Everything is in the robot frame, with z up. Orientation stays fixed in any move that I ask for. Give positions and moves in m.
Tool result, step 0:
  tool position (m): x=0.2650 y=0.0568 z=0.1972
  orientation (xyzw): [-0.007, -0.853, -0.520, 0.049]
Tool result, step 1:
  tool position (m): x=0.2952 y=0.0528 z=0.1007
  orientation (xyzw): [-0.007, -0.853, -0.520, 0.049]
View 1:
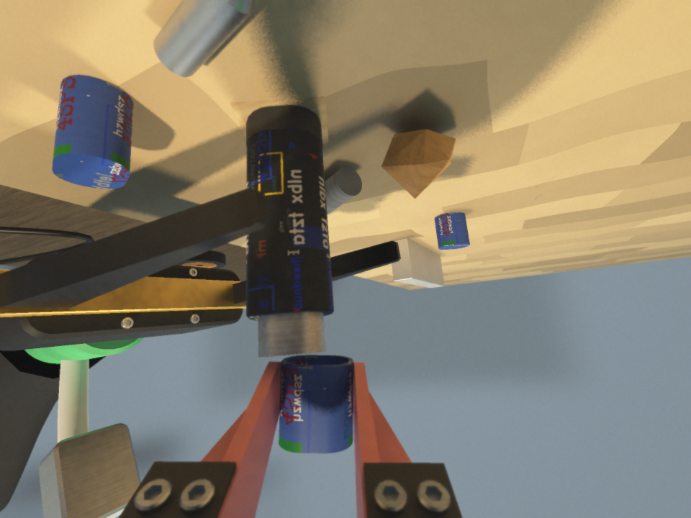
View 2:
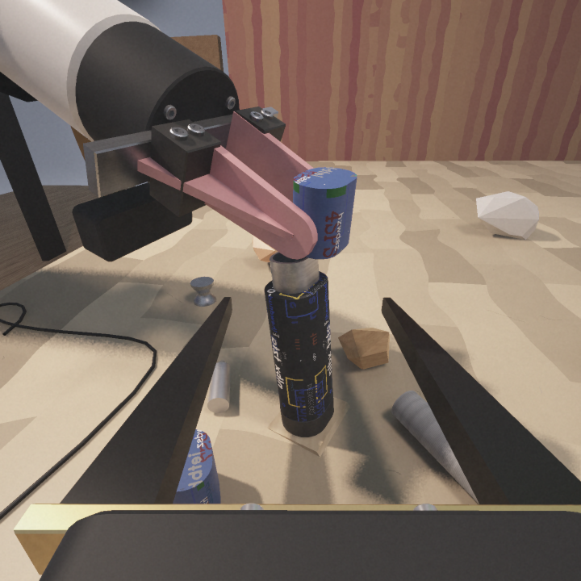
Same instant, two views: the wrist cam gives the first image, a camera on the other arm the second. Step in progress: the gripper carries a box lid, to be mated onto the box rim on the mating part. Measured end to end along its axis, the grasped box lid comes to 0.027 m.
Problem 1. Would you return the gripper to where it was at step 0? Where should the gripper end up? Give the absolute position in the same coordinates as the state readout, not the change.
x=0.2650 y=0.0568 z=0.1972

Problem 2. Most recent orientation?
[-0.007, -0.853, -0.520, 0.049]
